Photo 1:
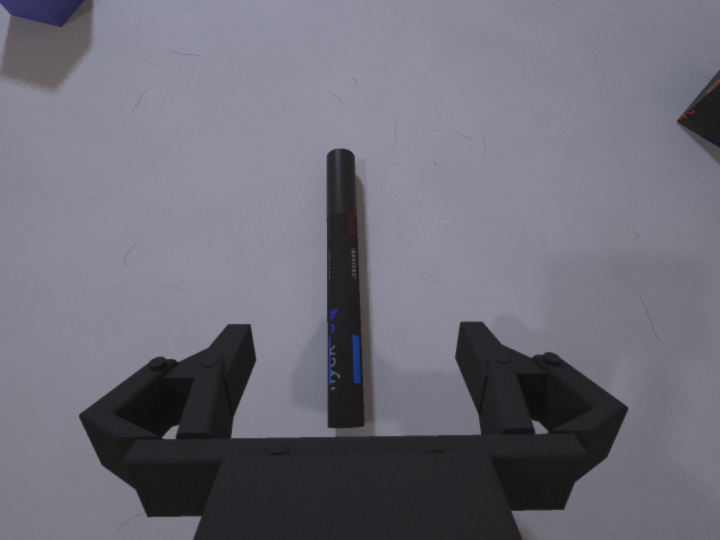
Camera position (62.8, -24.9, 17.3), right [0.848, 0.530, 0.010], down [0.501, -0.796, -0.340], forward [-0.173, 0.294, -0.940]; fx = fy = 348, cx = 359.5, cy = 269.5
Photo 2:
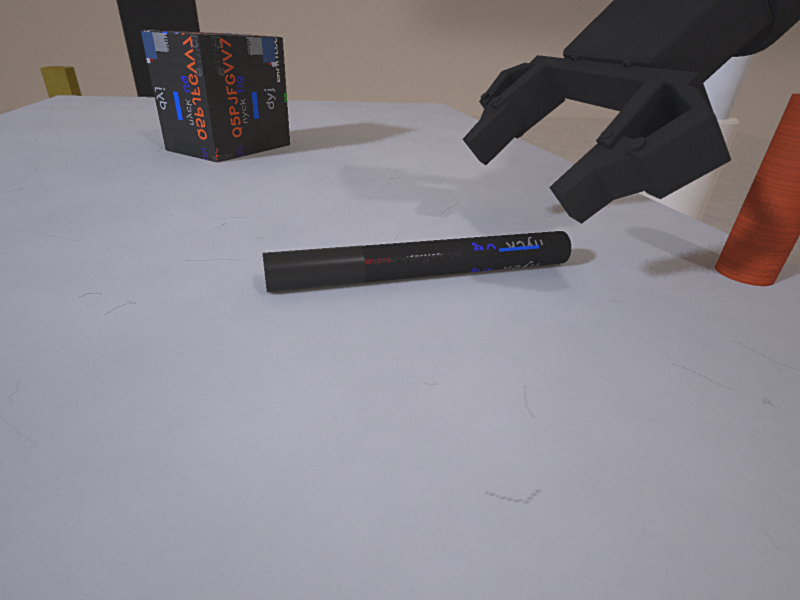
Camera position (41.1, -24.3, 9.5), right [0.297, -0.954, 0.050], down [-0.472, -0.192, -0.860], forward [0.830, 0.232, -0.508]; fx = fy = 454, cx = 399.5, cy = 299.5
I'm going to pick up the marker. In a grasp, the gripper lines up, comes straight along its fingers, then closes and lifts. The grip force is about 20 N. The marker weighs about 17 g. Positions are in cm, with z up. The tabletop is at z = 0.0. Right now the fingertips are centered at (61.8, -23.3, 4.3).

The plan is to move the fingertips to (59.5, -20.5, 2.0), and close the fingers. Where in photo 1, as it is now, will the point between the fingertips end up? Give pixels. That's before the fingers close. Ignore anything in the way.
(345, 271)

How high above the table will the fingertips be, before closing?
2.0 cm

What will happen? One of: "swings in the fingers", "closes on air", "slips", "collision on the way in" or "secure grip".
slips
